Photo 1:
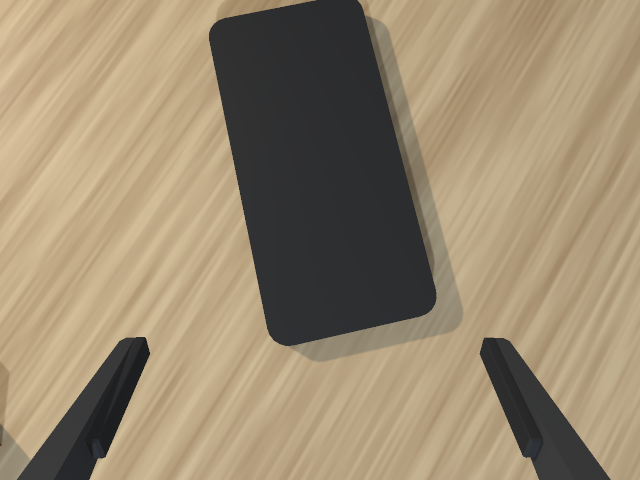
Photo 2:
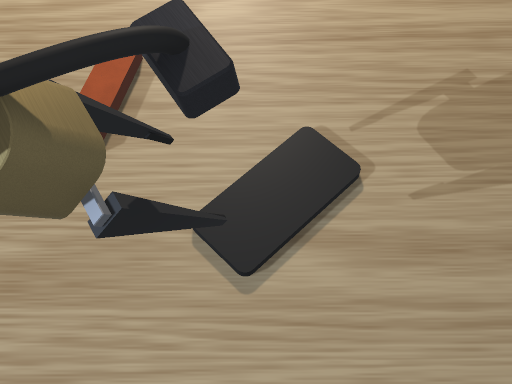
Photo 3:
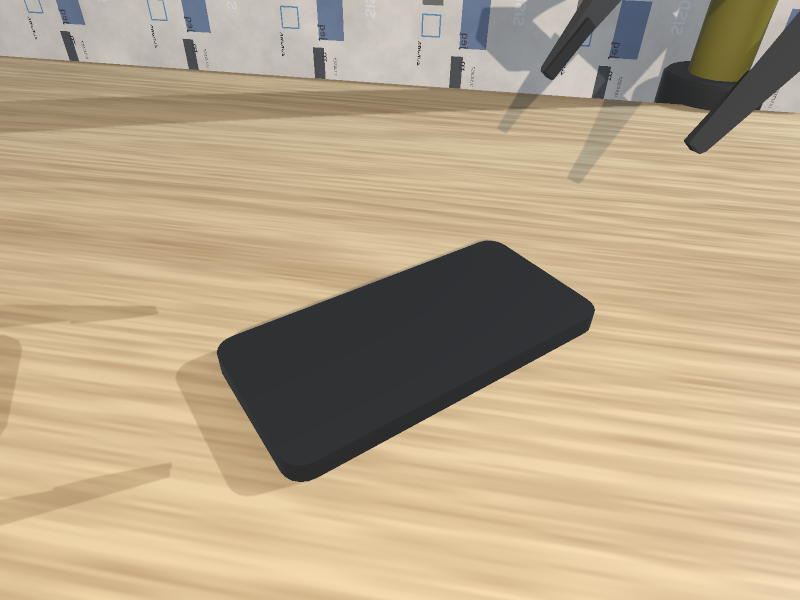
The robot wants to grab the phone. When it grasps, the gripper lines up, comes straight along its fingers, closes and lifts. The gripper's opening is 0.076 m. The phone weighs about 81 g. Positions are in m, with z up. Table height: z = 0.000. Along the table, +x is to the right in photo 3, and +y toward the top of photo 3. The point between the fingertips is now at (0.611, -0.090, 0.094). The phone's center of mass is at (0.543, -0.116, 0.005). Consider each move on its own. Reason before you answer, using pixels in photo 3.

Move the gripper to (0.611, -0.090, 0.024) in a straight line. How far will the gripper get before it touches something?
Path of the gripper's tip: (608, 106) to (568, 263)
Height above the table: 0.094 m to 0.024 m
Nothing is in the way.
Answer: All the way

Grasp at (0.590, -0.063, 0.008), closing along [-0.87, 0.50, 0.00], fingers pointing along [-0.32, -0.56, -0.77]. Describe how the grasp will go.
Open fingertips: (439, 240) and (582, 284)
Their height above the table: 0.008 m
Way in: clear.
The fingers overlap it by 0.004 m from their tips.
They meet a corner or a slope.
That's too steep for friction to hold.
Answer: It slips out of the fingers as they lift.
